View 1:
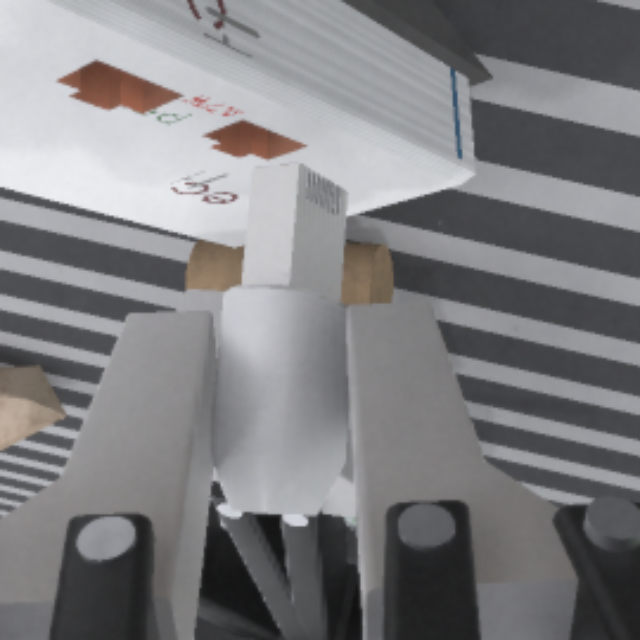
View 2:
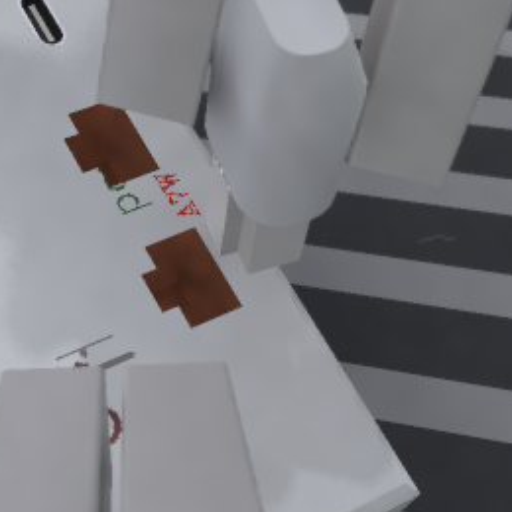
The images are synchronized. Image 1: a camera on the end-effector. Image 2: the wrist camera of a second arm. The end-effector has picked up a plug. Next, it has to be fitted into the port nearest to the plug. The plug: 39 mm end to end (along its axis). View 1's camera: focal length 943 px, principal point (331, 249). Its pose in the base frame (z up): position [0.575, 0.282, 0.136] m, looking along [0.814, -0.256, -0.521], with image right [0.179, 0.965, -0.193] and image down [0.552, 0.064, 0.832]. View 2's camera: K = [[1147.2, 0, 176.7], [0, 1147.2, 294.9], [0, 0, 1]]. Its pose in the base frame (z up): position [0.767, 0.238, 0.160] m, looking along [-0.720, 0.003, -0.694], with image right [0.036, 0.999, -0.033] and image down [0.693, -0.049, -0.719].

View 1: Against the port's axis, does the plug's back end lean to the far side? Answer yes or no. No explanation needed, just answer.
yes

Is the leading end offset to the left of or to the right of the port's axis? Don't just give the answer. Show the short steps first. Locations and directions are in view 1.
Leading end at (301, 178), port at (256, 140)
Gap along the axis ≈ 7.0 mm
Pushed straight in, it lands at (299, 125)
Its miss has a component of 43.9 px right
Scale that way ≈ 7.93 px/mm
Offset = 43.9 / 7.93 = 5.5 mm
Final answer: right

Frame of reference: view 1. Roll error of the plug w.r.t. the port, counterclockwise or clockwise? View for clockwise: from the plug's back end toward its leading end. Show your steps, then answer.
Across its leading end, its midline runs from (271, 182) to (332, 175)
Matched to the port, that would run from (275, 184) to (329, 173)
So it's rolled about 9° clockwise
Final answer: clockwise

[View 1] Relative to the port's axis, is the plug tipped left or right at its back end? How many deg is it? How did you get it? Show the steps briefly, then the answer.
Leading end at (301, 178)
30 mm back along its center line: (281, 428)
If it were straight, that would be at (309, 428)
The difference has a component of 28.1 px left
At about 8.78 px/mm, that's 28.1 / 8.78 = 3.2 mm
Its back end leans asin(3.2 / 30) = 6° that way, so its leading end points right
Final answer: left, 6°

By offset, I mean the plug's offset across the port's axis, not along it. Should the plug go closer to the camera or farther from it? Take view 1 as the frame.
Farther

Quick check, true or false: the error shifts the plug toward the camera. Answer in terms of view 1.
True
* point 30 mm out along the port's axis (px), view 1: (260, 373)
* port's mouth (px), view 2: (193, 276)
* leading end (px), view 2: (255, 227)
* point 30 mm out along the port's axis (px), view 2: (241, 136)
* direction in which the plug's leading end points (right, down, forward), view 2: [-0.04, 0.45, 0.89]
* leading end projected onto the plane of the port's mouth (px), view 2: (244, 256)
